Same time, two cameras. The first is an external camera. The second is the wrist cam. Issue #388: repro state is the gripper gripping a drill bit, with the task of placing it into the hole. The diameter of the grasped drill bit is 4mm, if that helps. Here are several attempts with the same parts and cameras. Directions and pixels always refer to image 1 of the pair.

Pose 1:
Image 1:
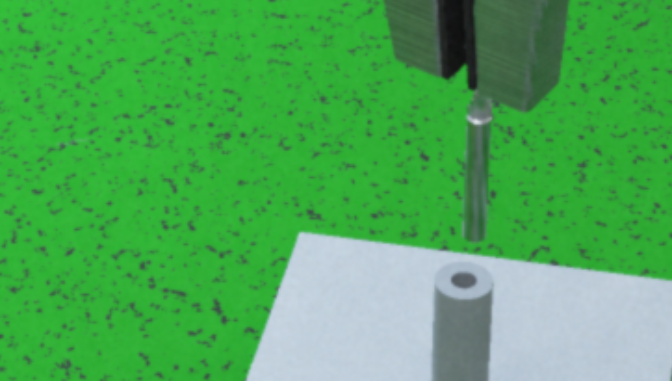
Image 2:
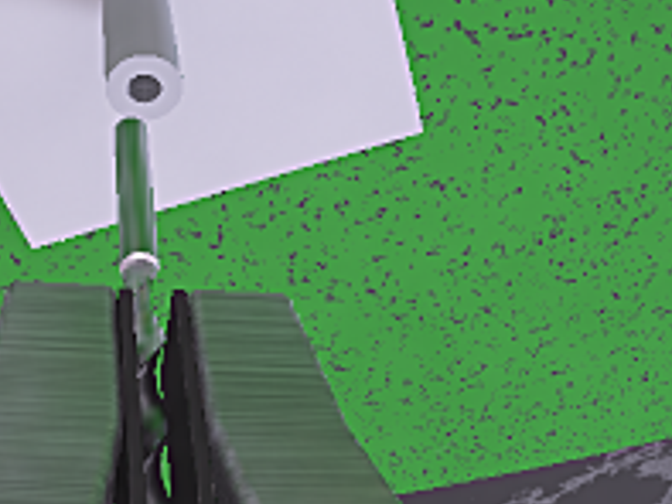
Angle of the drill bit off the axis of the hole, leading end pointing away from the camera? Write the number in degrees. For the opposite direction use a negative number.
0
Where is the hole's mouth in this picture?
[463, 280]
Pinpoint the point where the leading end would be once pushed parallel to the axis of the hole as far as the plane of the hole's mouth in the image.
[471, 289]
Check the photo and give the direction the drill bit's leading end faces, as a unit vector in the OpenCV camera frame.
[0.00, 0.86, 0.51]

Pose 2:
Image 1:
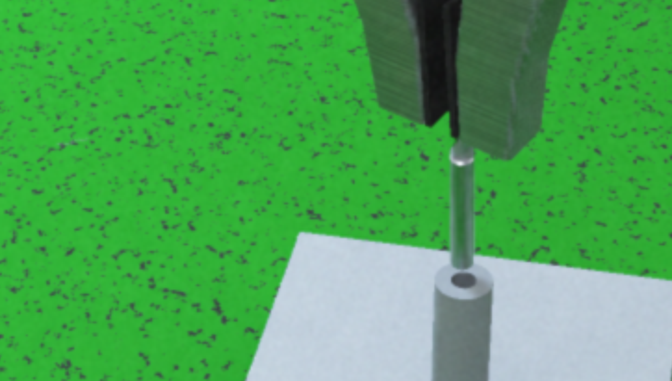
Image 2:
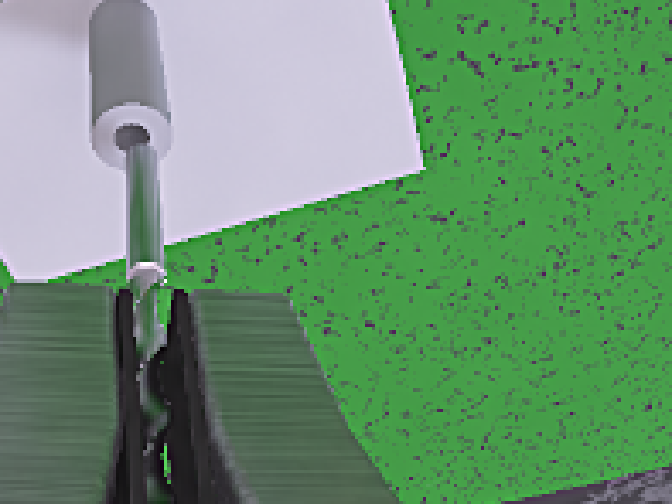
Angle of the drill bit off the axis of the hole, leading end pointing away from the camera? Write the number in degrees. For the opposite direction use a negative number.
6
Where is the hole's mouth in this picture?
[463, 280]
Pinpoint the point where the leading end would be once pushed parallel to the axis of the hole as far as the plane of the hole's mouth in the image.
[461, 274]
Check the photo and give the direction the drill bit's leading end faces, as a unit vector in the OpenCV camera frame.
[0.03, 0.80, 0.60]

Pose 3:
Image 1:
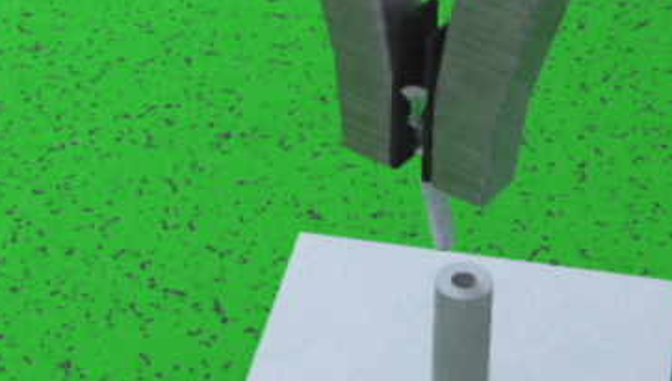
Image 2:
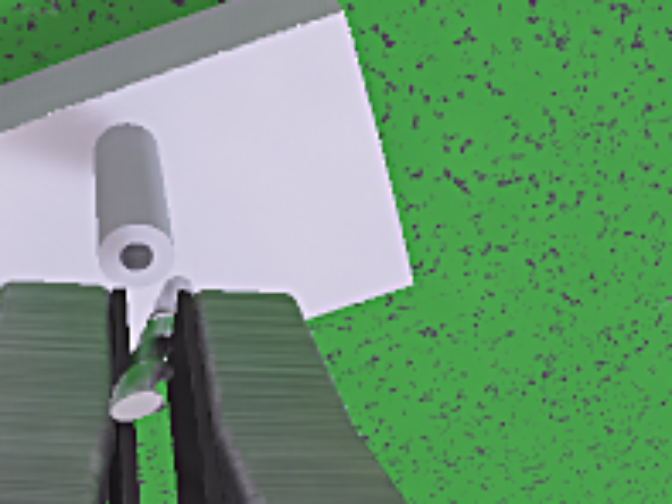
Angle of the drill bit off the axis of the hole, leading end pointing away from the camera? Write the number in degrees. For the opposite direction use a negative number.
29
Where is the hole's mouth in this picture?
[463, 280]
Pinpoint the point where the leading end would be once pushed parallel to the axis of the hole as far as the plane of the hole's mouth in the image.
[442, 264]
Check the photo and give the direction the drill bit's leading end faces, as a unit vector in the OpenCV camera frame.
[0.12, 0.51, 0.85]

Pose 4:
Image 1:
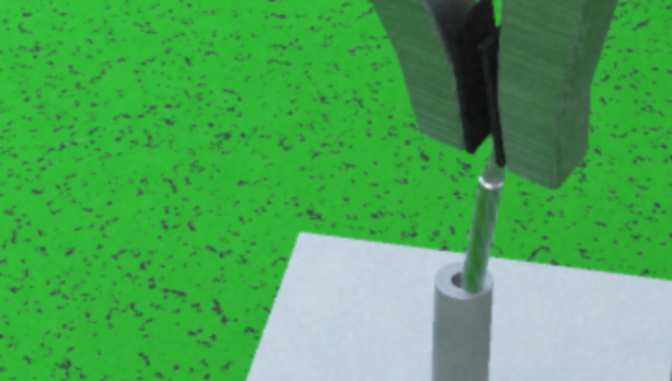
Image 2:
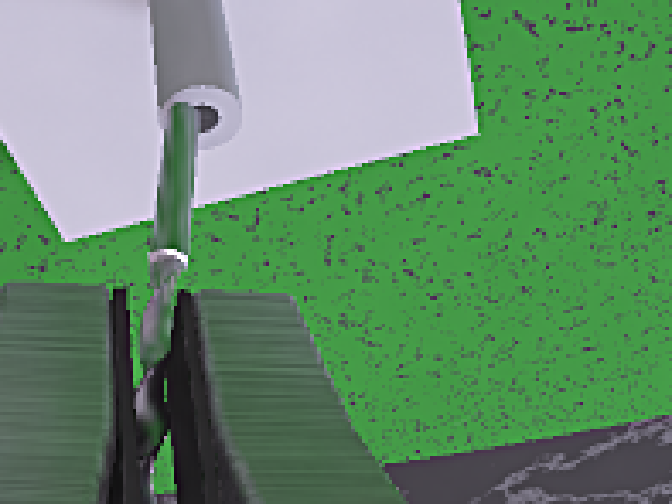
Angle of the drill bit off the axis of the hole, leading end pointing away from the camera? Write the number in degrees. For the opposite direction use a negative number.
5
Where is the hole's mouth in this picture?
[463, 280]
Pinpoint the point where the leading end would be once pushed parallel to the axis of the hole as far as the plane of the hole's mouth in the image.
[471, 288]
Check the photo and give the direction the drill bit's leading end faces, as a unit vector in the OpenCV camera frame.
[-0.10, 0.80, 0.59]
